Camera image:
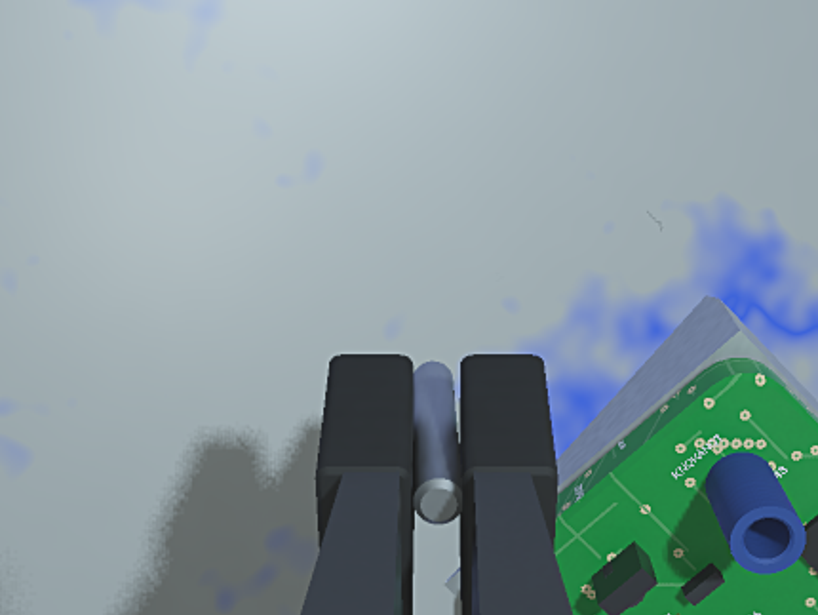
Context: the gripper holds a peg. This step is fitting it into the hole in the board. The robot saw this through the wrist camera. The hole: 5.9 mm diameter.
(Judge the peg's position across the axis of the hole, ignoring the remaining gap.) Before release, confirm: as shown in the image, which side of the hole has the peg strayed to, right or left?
Left
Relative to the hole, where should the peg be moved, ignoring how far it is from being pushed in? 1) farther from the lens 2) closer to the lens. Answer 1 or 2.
1
